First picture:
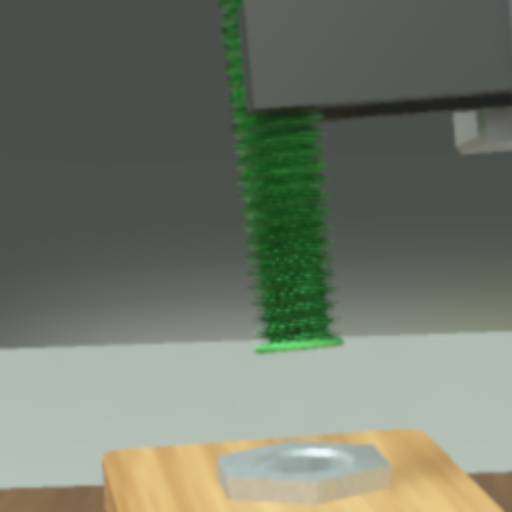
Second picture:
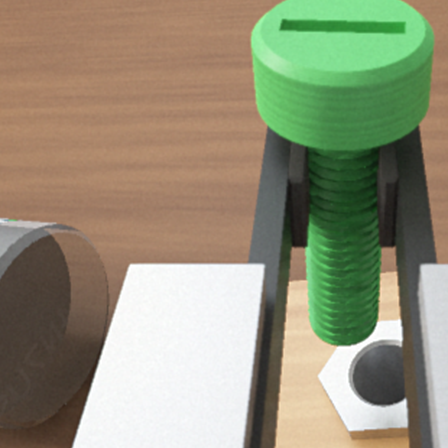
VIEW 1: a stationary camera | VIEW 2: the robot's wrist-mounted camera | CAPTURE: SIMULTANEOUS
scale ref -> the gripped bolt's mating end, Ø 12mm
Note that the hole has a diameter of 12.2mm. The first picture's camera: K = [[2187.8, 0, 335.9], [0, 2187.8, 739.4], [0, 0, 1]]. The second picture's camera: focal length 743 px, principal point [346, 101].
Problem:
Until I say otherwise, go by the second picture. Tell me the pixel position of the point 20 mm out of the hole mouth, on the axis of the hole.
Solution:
[365, 300]
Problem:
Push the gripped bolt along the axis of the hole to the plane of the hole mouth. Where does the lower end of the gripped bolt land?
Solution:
[360, 371]
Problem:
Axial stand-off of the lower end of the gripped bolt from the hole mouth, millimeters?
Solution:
15.3 mm
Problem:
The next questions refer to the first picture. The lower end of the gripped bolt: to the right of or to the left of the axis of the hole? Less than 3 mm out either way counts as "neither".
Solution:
neither
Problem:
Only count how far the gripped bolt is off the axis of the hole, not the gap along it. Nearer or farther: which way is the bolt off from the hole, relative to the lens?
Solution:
Nearer
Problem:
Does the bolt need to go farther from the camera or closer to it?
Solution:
Farther from the camera, by 4.5 mm.
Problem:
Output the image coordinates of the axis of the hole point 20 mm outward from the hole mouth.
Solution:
[295, 307]
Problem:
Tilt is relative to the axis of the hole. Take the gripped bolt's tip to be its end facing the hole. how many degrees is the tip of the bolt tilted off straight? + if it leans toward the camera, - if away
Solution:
+11°
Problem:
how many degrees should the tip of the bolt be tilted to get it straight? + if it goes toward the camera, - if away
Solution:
-11°
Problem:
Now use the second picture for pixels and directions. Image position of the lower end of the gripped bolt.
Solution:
[343, 319]
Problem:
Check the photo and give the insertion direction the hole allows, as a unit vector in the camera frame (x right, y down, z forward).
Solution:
[0.19, 0.79, 0.59]
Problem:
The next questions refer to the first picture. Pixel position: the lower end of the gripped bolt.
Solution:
[299, 349]
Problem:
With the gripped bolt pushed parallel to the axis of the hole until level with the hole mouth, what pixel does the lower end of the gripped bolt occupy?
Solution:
[304, 468]
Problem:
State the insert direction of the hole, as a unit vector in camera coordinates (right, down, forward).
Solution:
[0.04, 0.94, 0.35]
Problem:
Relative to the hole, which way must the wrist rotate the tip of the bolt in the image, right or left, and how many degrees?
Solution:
Left, 3 degrees
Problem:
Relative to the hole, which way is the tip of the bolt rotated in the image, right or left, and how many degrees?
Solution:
Right, 3 degrees
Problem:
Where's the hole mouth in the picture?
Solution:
[302, 460]
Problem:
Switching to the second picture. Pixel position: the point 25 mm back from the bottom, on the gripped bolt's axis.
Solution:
[343, 210]
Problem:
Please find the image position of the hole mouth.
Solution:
[385, 371]
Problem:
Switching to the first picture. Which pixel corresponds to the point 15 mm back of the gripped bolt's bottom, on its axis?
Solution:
[287, 229]
